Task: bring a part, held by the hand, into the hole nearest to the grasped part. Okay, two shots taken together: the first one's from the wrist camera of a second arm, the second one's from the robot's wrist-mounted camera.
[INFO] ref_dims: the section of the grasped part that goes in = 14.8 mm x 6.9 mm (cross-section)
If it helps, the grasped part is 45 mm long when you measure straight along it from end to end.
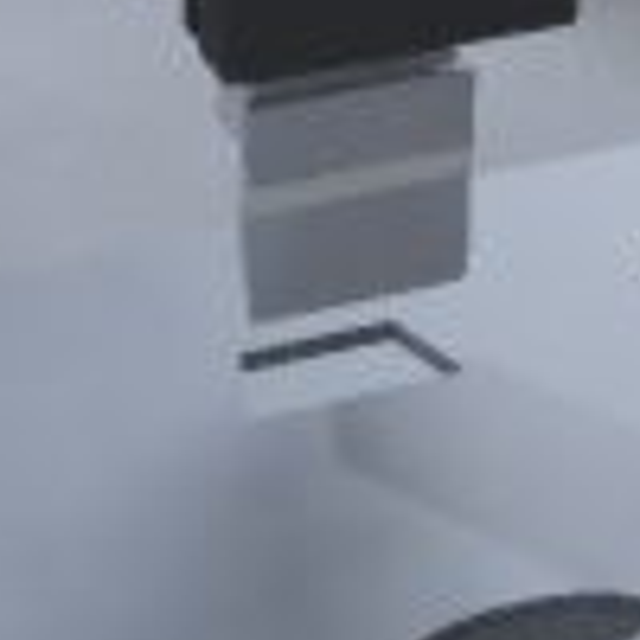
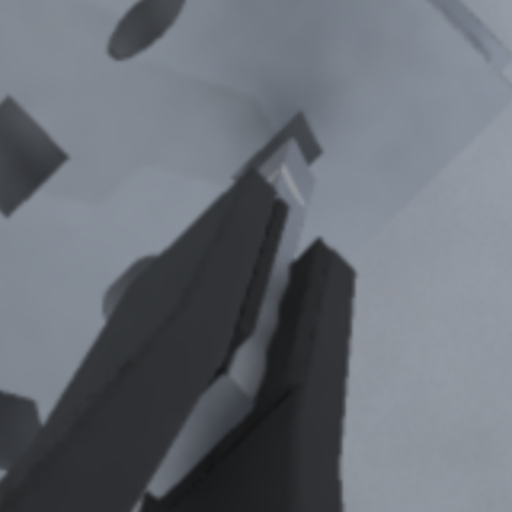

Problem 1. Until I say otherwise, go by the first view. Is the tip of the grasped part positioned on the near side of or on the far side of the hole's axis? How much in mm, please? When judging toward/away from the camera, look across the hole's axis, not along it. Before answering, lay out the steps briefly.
The first view: tip at (338, 276), hole at (337, 365)
The second view: tip at (273, 186), hole at (282, 160)
Let g be the gap along the axis, d the offset away from the first view's camera, and s the offset to the right in the first view
s ≈ 0.0 mm
In the first view it looks 5.7 mm out along the axis: 0.82 g + 0.57 d = 5.7
In the second view it looks 0.0 mm across the axis (right is positive): 0.64 d - 0.77 s = 0.0
Solving: g = 7.0 mm, d = 0.0 mm
=> 0.0 mm
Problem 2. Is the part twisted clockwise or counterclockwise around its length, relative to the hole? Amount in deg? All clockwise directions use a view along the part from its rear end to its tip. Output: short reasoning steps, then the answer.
Across its tip, its midline runs from (237, 297) to (436, 255)
Matched to the hole, that would run from (237, 297) to (436, 255)
So it's rolled about 0°
=> 0 deg
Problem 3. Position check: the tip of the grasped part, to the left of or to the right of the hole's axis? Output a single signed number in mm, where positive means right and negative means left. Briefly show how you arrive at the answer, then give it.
Tip at (338, 276), hole at (337, 365)
Gap along the axis ≈ 6.9 mm
Pushed straight in, it lands at (337, 365)
Its miss has a component of 0.0 px left
Scale that way ≈ 15.5 px/mm
Offset = 0.0 / 15.5 = 0.0 mm
=> 0.0
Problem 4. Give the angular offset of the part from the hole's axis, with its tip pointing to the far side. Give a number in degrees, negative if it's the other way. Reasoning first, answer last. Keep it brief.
Tip at (338, 276)
10 mm back along its center line: (340, 140)
If it were straight, that would be at (340, 140)
The difference has a component of 0.0 px to the far side
At about 8.31 px/mm, that's 0.0 / 8.31 = 0.0 mm
Its rear end leans asin(0.0 / 10) = 0° that way
=> 0
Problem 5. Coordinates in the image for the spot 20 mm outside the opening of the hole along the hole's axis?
(340, 96)
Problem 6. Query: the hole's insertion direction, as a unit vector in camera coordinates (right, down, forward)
[-0.04, 0.82, 0.57]
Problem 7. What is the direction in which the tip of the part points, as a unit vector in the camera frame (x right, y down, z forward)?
[-0.04, 0.82, 0.57]
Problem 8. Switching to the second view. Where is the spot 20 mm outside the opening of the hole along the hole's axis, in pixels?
(255, 241)
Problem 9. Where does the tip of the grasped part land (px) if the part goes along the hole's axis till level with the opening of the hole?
(282, 160)
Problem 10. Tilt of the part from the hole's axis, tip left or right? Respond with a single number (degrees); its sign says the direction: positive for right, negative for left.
0
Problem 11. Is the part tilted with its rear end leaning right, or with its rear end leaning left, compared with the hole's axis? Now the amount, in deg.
0 deg
